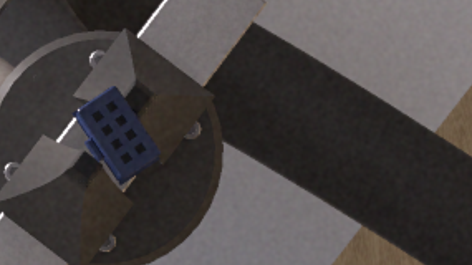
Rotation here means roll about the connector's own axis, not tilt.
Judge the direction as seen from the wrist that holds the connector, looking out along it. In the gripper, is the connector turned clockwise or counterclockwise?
Counterclockwise
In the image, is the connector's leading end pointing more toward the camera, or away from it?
Toward
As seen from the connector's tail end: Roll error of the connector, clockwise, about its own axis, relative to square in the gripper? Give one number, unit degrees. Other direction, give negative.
-18.6
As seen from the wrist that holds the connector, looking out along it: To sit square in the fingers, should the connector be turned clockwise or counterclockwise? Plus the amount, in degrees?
Clockwise, 18.6°
